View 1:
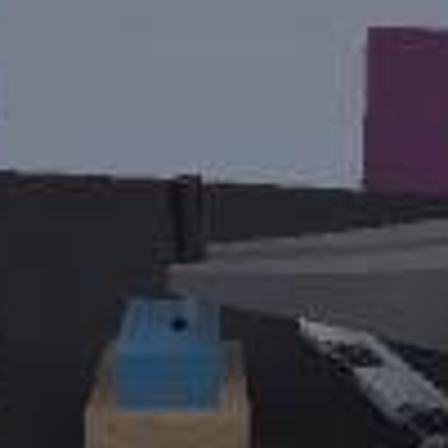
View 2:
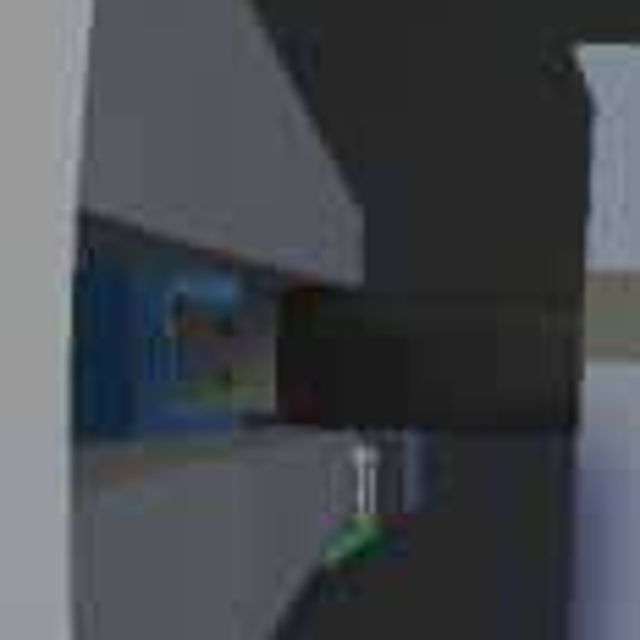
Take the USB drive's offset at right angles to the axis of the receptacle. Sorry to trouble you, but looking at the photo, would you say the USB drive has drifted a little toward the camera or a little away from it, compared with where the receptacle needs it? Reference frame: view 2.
toward
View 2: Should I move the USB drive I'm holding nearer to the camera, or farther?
I should move it farther.
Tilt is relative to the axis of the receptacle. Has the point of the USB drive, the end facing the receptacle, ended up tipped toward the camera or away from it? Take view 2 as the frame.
Toward the camera
